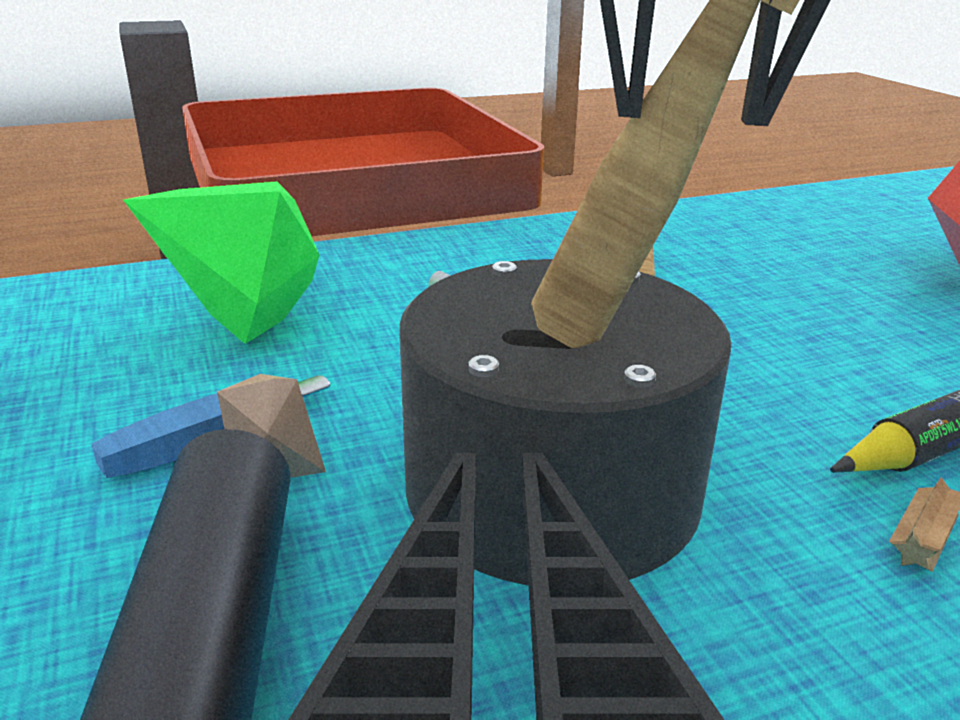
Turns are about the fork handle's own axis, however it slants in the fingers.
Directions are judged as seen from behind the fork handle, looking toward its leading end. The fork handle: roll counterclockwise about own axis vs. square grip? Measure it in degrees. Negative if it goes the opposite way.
-15
